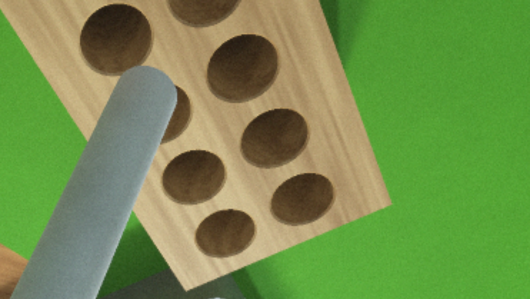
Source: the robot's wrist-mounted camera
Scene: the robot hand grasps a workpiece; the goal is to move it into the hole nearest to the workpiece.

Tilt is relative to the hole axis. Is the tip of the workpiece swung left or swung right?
It's swung right.
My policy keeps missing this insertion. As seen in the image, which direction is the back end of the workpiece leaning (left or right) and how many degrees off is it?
Left, 19.8 degrees
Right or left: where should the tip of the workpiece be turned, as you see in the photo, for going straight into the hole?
left
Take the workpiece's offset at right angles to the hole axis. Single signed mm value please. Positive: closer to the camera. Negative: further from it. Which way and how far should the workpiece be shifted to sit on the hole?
2.9
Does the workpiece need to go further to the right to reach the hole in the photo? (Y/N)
N
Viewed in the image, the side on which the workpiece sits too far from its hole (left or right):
Right
